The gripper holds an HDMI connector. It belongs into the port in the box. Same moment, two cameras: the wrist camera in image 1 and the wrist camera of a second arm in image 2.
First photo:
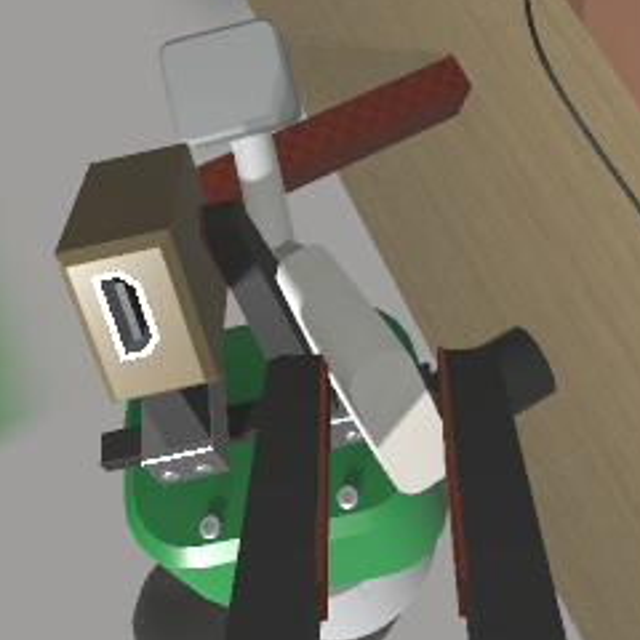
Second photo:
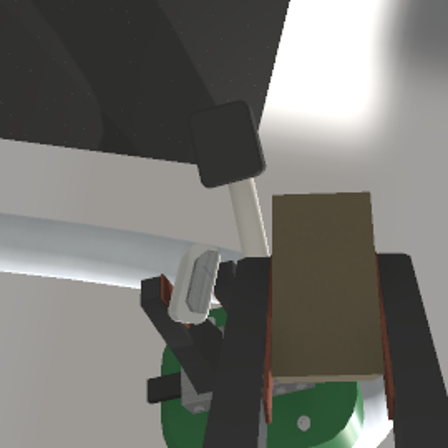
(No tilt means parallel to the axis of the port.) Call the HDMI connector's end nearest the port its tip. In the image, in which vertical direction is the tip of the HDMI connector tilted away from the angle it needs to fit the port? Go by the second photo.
Down

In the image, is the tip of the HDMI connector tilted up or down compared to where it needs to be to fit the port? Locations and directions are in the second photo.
down

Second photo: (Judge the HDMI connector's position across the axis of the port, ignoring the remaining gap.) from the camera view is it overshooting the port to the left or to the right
to the left

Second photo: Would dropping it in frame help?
Yes

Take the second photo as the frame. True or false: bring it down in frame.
True

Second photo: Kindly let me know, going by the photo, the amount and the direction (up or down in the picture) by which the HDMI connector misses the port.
Up, 3.8 mm

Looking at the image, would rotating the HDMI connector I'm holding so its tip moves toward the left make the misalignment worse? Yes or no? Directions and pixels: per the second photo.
No
